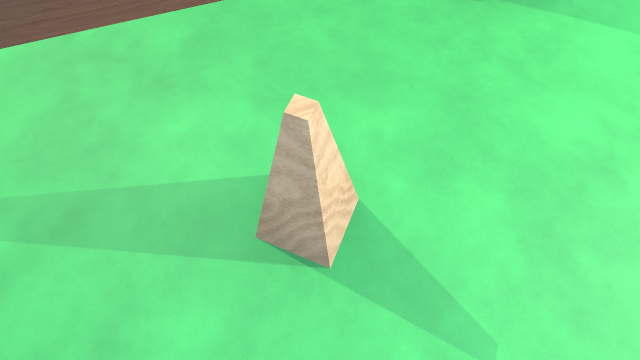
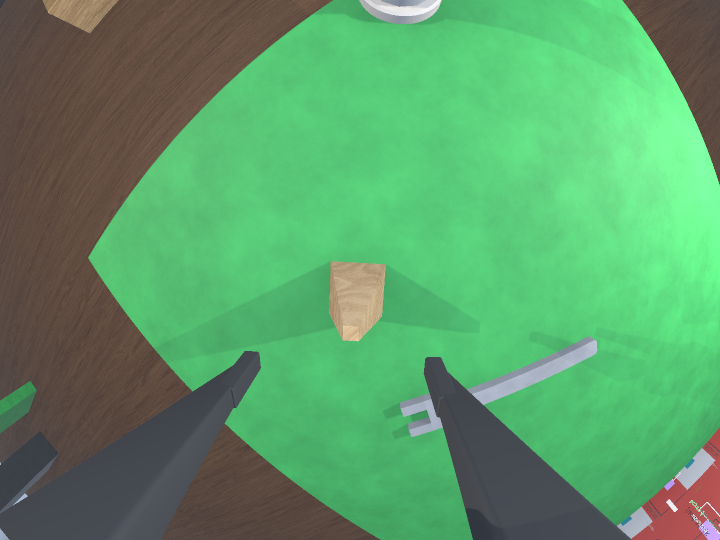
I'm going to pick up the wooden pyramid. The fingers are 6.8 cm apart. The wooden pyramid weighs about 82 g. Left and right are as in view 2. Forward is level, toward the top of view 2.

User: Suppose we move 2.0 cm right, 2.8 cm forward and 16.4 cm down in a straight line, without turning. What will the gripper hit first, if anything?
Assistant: Nothing
